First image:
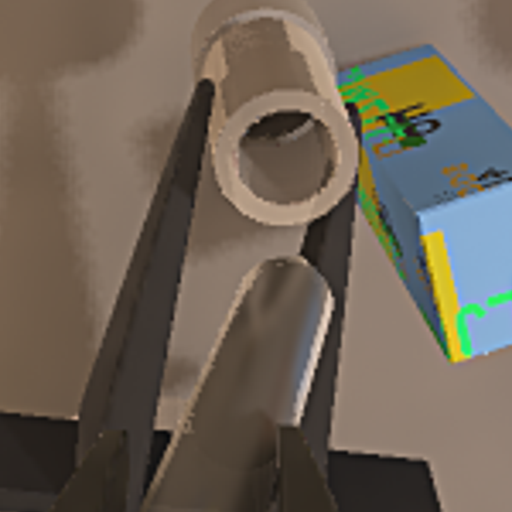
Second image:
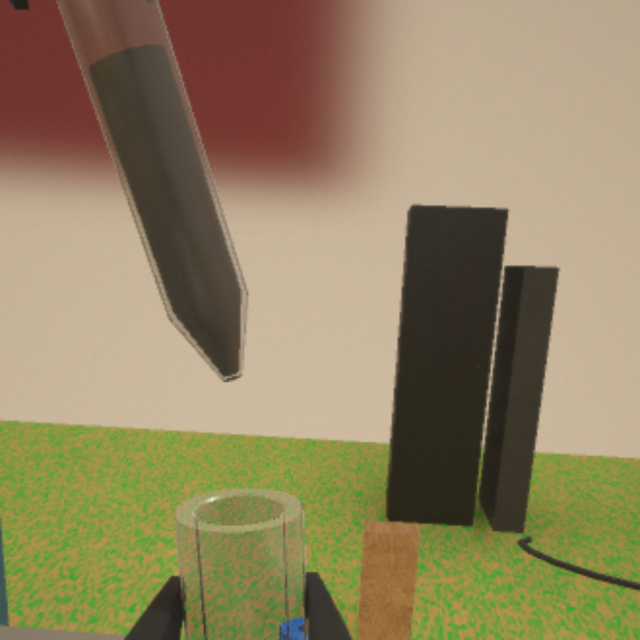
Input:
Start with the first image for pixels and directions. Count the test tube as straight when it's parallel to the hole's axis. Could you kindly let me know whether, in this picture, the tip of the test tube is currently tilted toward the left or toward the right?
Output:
The tip is tilted toward the right.

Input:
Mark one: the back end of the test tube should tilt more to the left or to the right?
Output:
right

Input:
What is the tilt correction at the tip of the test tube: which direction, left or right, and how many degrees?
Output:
Left, 13.7°

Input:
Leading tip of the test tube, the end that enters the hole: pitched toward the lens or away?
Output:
Away

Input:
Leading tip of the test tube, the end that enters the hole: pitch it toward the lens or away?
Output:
Toward the lens

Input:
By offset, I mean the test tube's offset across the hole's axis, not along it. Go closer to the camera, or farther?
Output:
Closer.

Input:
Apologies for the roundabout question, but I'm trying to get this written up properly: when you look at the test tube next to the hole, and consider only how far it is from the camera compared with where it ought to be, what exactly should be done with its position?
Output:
Move it closer to the camera

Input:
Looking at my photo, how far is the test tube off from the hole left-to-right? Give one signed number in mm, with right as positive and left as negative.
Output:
-2.3 mm
